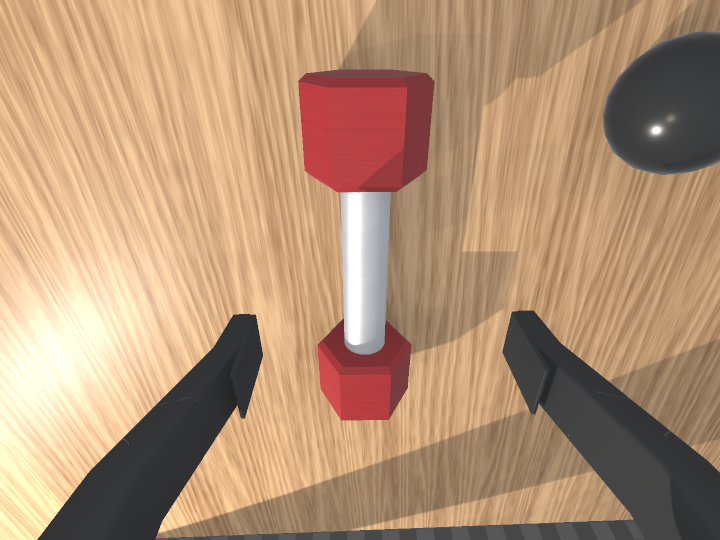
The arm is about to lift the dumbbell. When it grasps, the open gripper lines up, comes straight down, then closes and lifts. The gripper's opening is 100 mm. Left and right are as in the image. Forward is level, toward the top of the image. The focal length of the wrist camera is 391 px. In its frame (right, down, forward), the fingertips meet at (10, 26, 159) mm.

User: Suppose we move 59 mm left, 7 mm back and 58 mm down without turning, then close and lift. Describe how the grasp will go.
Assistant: A finger hits the dumbbell on the way in.
